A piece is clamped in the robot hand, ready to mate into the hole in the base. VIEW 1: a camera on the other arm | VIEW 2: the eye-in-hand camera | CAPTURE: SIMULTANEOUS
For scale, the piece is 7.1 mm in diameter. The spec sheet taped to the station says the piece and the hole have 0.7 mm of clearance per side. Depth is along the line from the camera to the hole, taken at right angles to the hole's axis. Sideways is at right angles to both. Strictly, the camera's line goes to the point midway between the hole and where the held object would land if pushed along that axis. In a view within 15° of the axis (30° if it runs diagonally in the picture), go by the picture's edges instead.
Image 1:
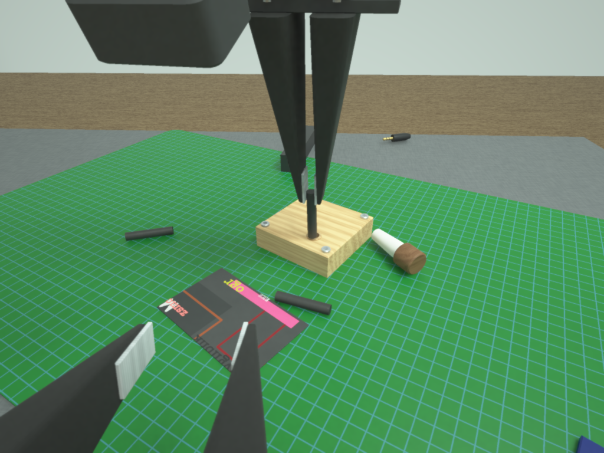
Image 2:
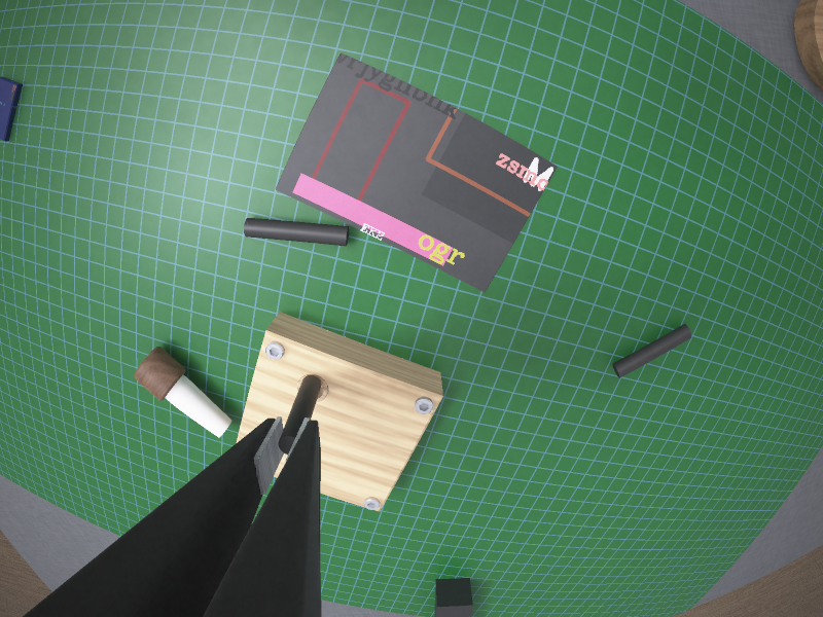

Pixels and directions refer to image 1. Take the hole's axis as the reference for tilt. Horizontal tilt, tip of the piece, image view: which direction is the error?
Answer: Right
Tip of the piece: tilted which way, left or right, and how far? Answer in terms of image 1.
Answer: 1.8° to the right
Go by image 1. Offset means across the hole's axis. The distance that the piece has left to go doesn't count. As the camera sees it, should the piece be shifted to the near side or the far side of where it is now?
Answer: the far side
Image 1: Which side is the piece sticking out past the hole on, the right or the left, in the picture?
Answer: left
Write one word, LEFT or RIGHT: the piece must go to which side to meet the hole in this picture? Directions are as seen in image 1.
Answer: RIGHT
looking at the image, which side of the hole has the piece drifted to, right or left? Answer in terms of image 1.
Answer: left
